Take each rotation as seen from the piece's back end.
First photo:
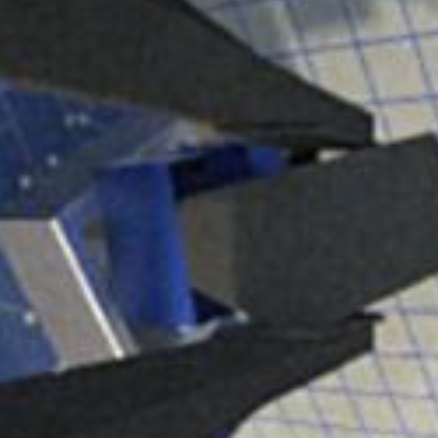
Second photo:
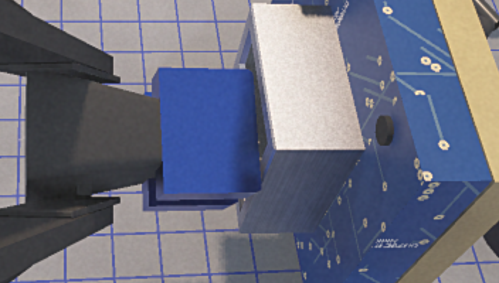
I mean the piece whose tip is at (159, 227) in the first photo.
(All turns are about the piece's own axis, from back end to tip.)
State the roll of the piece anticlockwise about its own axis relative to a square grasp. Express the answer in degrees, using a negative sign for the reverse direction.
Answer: 13.1
